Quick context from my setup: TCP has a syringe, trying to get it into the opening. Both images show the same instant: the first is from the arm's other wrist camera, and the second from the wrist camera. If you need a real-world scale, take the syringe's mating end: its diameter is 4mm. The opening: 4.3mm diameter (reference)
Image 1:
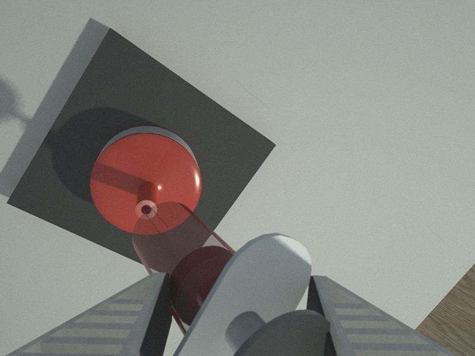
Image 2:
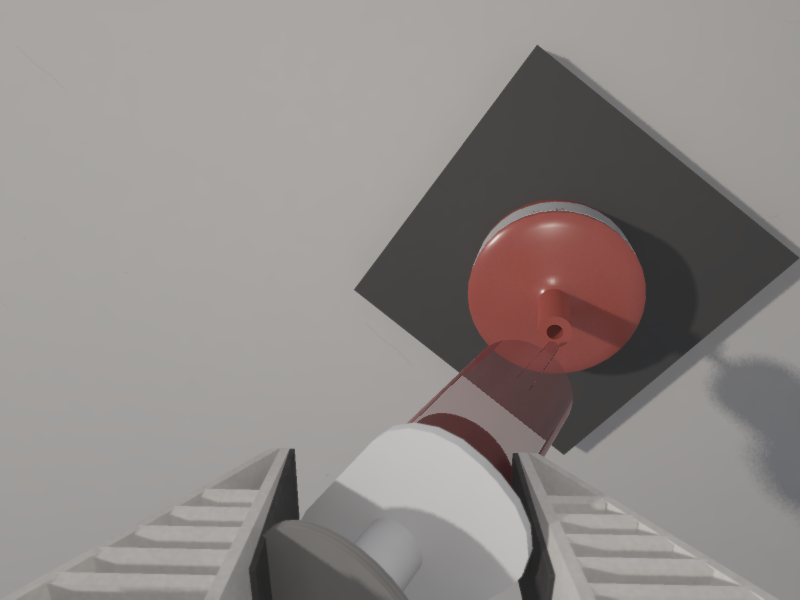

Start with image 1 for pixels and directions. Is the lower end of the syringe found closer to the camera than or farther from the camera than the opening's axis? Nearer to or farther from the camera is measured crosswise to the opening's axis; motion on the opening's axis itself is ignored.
Closer
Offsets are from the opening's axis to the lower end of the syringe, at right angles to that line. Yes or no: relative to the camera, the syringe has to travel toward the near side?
No
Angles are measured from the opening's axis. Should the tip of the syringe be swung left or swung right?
It should be swung right.
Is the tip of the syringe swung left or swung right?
It's swung left.
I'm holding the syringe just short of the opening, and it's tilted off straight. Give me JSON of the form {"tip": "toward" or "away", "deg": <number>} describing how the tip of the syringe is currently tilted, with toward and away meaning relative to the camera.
{"tip": "away", "deg": 3.4}
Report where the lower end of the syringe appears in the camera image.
(146, 207)
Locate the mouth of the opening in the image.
(146, 209)
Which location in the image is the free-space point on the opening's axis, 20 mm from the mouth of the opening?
(144, 232)
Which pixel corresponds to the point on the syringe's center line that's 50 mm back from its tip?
(194, 268)
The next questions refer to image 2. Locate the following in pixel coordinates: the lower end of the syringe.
(552, 346)
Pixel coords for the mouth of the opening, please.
(554, 332)
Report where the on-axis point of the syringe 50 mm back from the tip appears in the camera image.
(473, 446)
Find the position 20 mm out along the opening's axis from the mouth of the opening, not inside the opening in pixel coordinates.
(556, 366)
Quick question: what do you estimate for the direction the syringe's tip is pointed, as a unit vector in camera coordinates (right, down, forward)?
[0.53, -0.31, 0.79]
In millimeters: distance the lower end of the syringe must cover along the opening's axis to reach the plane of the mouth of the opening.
4 mm
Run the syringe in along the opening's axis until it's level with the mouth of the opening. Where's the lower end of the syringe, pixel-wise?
(552, 340)
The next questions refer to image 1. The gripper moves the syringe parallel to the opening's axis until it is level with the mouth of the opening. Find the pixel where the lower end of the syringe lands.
(146, 204)
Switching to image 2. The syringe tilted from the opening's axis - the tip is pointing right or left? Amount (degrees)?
Right, 17.7 degrees
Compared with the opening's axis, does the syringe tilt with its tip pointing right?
Yes
